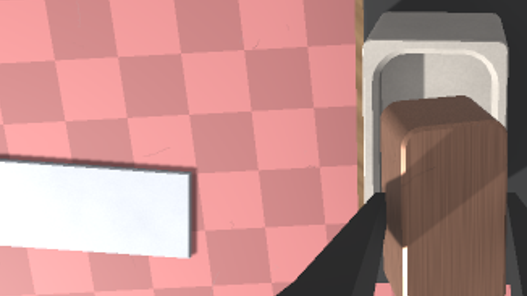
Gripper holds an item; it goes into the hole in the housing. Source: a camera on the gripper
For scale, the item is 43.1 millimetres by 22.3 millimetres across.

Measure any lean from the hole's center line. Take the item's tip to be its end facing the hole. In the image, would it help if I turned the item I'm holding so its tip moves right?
Yes
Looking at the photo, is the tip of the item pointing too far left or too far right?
It's pointing too far left.
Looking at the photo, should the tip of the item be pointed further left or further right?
It should be pointed further right.
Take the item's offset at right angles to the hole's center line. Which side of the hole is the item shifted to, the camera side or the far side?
The camera side, 1.9 mm.
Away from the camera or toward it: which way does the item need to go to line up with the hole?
away
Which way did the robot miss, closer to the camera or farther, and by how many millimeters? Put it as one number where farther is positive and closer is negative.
-1.9 mm
